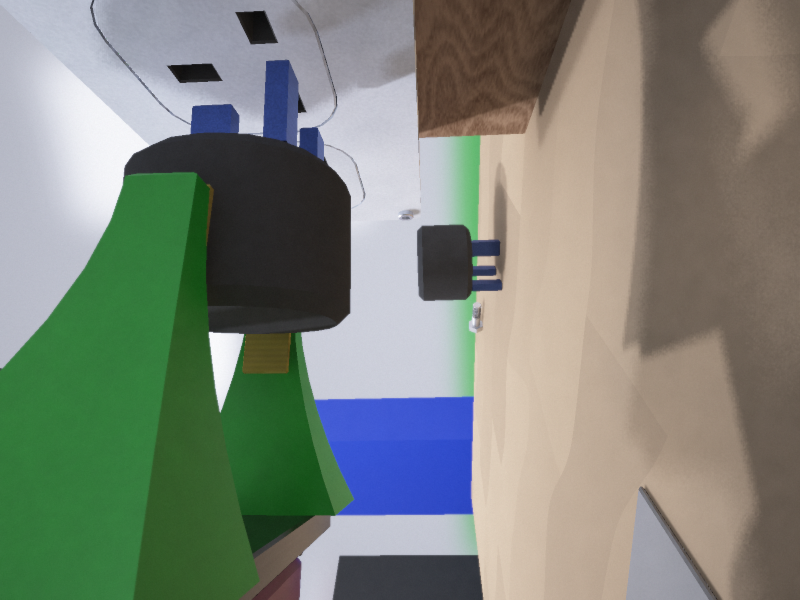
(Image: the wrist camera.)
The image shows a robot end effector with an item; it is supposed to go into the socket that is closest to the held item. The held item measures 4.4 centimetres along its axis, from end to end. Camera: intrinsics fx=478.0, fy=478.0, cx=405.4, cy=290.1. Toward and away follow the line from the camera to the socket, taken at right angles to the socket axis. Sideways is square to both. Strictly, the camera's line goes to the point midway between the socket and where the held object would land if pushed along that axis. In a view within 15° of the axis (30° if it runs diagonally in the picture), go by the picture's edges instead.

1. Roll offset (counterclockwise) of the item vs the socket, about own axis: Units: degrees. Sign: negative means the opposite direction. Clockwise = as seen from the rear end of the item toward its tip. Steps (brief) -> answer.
Across its tip, its midline runs from (197, 109) to (309, 104)
Matched to the socket, that would run from (197, 109) to (309, 104)
So it's rolled about 0°
Final answer: 0
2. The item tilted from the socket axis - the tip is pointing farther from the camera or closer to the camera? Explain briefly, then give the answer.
If it were straight, the item would be seen about 56° from end-on
It's seen about 59° from end-on
Its rear end leans 59 - 56 = 3° farther from the camera, so its tip points closer to the camera
Final answer: closer
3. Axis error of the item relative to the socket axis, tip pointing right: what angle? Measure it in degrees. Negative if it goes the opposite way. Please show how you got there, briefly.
Tip at (252, 107)
30 mm back along its center line: (245, 249)
If it were straight, that would be at (243, 247)
The difference has a component of 3.1 px right
At about 5.6 px/mm, that's 3.1 / 5.6 = 0.6 mm
Its rear end leans asin(0.6 / 30) = 1° that way, so its tip points left
Final answer: -1
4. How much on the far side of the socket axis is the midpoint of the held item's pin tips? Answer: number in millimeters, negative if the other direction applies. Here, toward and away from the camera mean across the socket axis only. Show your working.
Tip at (252, 107), socket at (230, 71)
Gap along the axis ≈ 8.6 mm
Pushed straight in, it lands at (255, 70)
Its miss has a component of 6.2 px closer to the camera
Scale that way ≈ 3.14 px/mm
Offset = 6.2 / 3.14 = 2.0 mm
Final answer: -2.0
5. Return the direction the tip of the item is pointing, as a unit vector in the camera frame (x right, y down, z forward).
[-0.02, -0.98, 0.20]
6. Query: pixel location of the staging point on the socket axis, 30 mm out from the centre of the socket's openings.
(219, 205)
